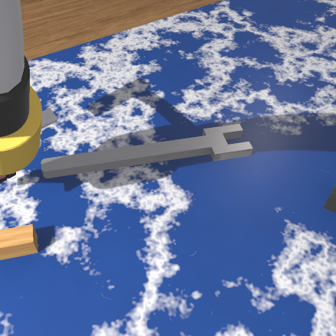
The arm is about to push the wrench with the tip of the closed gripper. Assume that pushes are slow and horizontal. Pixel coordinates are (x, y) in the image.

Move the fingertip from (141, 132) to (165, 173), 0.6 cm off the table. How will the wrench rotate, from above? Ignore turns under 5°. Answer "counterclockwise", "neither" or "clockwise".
counterclockwise
